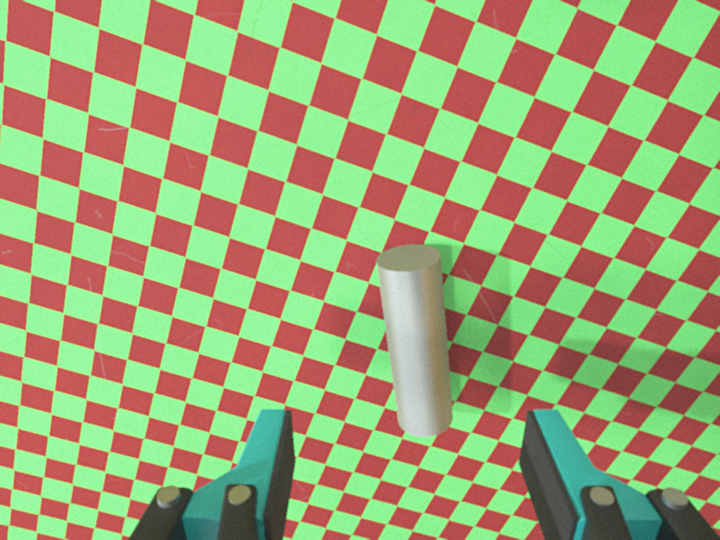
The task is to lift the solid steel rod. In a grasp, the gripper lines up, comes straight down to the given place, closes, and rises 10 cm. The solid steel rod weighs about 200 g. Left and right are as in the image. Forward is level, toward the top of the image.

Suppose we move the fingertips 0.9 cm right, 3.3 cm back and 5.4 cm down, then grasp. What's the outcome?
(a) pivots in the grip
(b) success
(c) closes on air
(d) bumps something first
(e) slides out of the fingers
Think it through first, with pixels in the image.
Open fingertips: (338, 401) and (496, 402)
Their height above the table: 1.0 cm
Way in: clear.
The fingers overlap it by 1.1 cm from their tips.
Width at the pads: 2.2 cm
Once gripped, the pads press on it head-on.
Weight: about 200 g
Center of mass: (417, 343), 2.9 cm horizontally from the middle of where it's gripped
The pads can hold that.
Answer: b
